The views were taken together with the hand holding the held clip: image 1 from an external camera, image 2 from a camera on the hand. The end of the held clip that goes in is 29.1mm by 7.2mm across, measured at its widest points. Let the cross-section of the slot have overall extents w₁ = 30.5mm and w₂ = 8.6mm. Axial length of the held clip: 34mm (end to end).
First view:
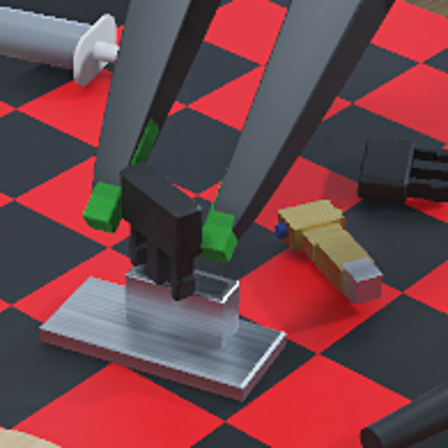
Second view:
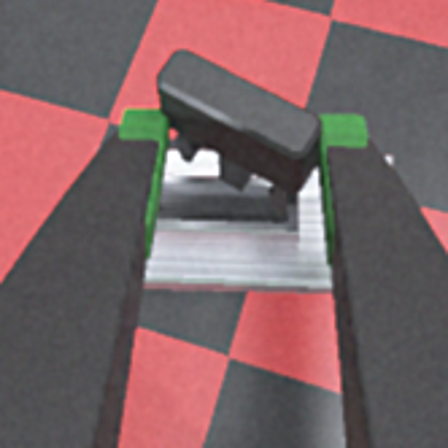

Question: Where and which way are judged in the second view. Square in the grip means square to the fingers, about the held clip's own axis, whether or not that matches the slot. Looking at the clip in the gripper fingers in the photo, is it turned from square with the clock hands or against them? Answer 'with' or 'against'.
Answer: with

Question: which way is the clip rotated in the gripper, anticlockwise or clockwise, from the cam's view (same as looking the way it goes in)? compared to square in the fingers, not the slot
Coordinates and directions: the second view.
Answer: clockwise

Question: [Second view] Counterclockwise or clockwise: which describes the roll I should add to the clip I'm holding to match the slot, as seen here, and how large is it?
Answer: Counterclockwise, 29°.

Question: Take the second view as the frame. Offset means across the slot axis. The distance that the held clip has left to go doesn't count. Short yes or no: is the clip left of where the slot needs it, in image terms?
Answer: No

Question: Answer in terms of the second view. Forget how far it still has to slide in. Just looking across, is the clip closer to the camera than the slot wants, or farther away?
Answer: farther away

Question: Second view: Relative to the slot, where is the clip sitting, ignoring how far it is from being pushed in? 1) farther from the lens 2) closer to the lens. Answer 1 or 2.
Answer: 1
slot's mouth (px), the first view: (182, 277)
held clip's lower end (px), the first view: (162, 278)
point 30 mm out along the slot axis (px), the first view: (181, 198)
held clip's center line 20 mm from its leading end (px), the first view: (161, 225)
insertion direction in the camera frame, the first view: [-0.06, 0.79, 0.61]
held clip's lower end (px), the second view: (238, 173)
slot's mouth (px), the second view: (219, 202)
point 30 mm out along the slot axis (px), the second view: (214, 141)
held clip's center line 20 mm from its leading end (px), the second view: (238, 132)
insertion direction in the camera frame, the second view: [0.02, 0.56, 0.83]
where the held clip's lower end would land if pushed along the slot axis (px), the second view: (239, 177)
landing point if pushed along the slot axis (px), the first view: (162, 283)
